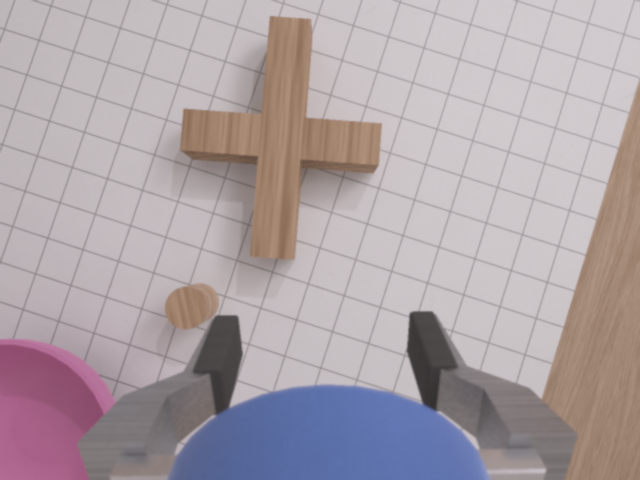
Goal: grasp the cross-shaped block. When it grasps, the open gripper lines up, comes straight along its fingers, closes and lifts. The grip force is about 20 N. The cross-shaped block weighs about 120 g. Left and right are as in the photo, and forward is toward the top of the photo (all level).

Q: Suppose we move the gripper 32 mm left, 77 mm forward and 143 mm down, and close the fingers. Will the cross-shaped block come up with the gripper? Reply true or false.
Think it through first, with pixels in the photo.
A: Open fingertips: (236, 182) and (318, 181)
Their height above the table: 14 mm
Way in: clear.
The fingers overlap it by 19 mm from their tips.
Width at the pads: 29 mm
Once gripped, the pads press on it head-on.
Weight: about 120 g
Center of mass: (282, 142)
The pads can hold that.
Answer: true

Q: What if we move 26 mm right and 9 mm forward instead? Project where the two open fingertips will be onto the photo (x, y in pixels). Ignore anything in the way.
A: (317, 310) and (483, 306)

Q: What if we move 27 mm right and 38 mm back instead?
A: (320, 449) and (488, 446)
